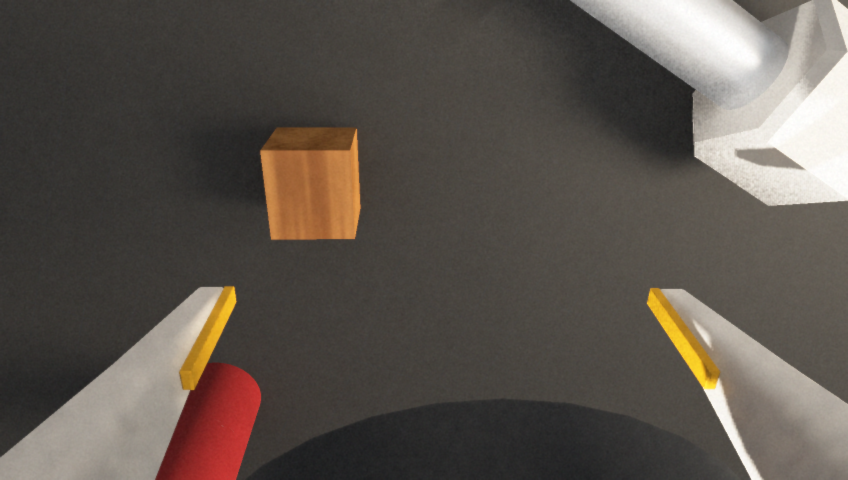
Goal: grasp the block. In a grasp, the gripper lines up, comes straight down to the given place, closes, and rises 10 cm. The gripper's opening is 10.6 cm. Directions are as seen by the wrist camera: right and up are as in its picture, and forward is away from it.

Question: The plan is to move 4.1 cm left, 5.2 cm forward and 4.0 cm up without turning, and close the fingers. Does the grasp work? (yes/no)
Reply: yes

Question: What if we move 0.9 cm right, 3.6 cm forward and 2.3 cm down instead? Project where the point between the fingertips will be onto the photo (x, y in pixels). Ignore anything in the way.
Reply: [467, 356]

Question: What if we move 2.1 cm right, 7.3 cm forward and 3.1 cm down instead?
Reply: [493, 357]
